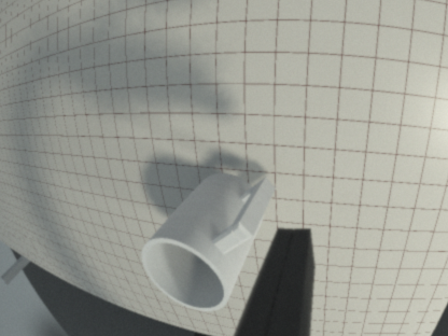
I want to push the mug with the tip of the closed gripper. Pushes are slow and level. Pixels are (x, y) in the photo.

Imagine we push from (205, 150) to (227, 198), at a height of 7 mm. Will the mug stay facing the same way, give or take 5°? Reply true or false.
true
